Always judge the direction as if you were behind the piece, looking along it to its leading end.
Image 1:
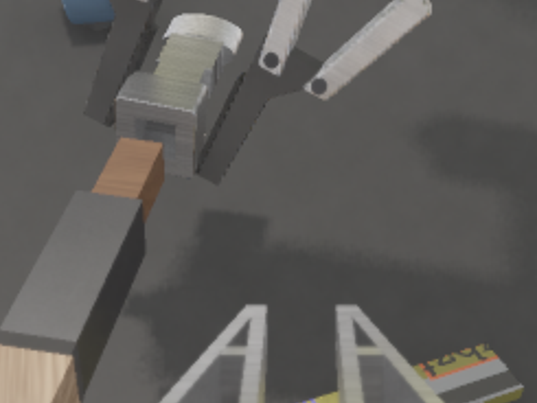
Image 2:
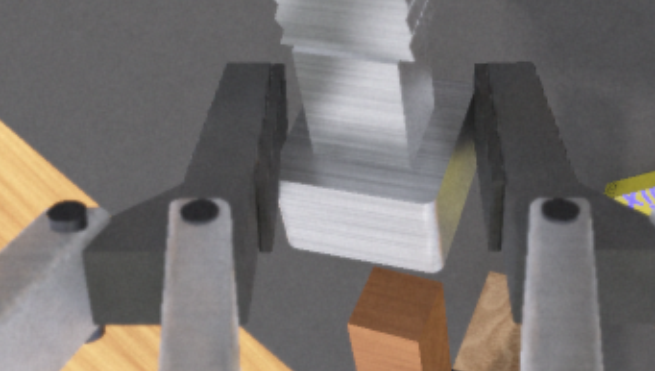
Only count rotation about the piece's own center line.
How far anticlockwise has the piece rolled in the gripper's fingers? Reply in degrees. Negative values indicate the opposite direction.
-17
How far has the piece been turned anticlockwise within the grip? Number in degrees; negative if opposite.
-17
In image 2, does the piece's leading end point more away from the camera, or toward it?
Away
